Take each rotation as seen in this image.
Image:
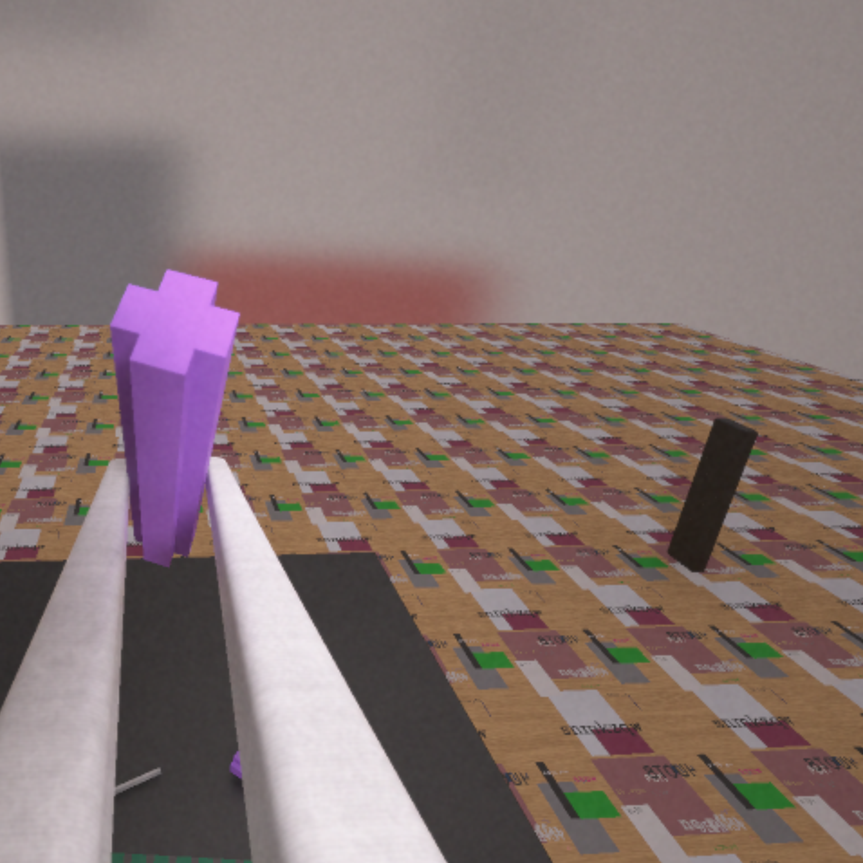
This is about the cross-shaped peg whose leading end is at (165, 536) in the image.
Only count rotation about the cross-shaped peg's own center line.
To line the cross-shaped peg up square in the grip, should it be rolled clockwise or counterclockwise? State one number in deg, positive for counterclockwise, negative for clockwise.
19
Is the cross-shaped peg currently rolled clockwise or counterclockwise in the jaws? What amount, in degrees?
Clockwise, 19°
